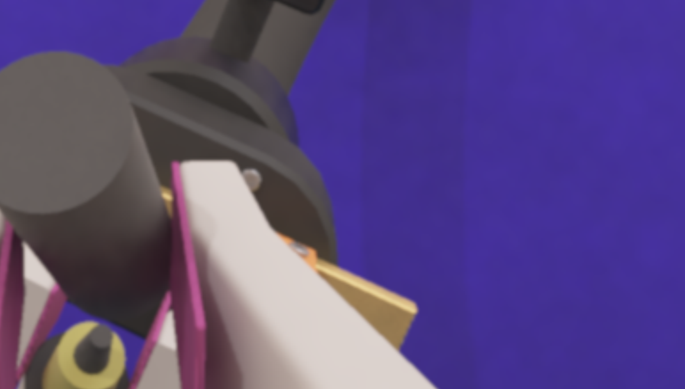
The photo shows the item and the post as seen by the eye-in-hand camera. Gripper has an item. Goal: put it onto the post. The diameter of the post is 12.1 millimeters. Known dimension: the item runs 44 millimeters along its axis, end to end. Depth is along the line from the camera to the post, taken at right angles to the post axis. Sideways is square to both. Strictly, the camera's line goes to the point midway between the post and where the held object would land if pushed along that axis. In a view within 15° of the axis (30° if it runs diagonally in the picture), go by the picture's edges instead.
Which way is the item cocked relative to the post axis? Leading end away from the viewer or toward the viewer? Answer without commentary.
away
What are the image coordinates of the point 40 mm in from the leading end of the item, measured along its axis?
(57, 145)
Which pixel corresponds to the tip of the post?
(101, 335)
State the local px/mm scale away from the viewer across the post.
6.3
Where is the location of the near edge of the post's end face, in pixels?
(96, 346)
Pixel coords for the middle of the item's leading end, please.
(117, 256)
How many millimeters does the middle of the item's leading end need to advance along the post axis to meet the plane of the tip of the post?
30 mm
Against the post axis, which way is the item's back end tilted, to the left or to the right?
left
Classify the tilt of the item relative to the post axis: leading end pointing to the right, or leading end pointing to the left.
right
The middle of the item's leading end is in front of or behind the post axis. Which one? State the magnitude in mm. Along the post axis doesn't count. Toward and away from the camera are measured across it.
in front, 2 mm
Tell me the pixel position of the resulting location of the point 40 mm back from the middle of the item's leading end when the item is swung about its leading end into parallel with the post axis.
(189, 98)
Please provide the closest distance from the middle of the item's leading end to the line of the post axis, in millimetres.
3 mm
